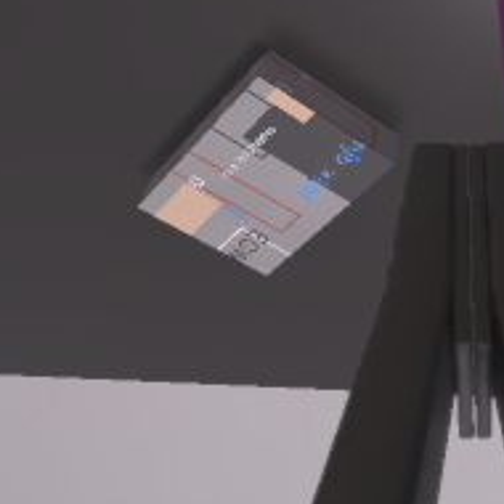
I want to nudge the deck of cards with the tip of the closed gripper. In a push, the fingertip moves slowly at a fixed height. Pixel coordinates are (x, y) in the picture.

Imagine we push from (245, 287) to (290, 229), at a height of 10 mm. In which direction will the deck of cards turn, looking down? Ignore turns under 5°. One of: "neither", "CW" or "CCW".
CCW
